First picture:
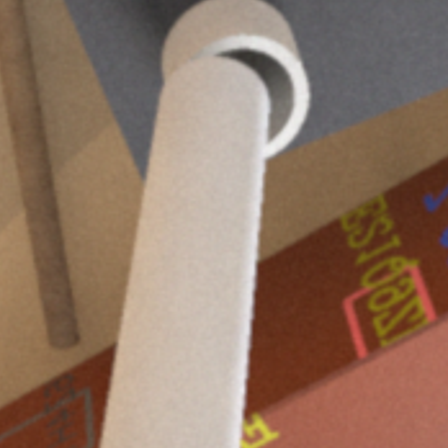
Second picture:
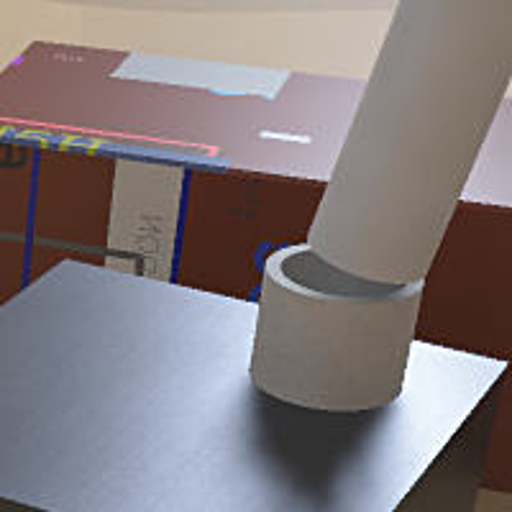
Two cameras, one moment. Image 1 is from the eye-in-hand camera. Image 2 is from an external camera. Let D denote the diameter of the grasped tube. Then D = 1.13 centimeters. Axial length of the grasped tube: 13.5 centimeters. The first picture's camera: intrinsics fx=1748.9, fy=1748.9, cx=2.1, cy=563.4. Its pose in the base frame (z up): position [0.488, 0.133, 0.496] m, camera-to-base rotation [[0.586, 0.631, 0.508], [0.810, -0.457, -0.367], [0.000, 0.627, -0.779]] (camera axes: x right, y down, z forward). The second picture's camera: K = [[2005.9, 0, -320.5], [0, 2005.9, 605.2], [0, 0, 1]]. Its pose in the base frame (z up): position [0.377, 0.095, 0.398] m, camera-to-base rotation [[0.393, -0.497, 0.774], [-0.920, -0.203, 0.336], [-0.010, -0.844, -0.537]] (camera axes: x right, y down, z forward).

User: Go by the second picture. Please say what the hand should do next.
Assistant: Tilt the grasped tube's back end 11 degrees left, pivoting on its leading end. Shift the grasped tube 1.7 mm left and 2.6 mm farther from the camera. Then push it straight in.
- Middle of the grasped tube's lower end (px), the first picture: [214, 106]
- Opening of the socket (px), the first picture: [239, 102]
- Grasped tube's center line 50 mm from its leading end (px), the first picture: [173, 418]
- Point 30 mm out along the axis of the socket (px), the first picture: [273, 239]
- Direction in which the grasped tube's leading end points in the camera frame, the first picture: [0.15, -0.70, 0.69]
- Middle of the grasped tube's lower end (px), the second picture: [366, 254]
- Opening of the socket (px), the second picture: [344, 272]
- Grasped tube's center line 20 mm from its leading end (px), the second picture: [450, 49]
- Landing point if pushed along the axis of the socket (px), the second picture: [361, 285]
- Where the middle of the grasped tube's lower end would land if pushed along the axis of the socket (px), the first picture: [211, 93]
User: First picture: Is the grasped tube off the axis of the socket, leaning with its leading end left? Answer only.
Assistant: No
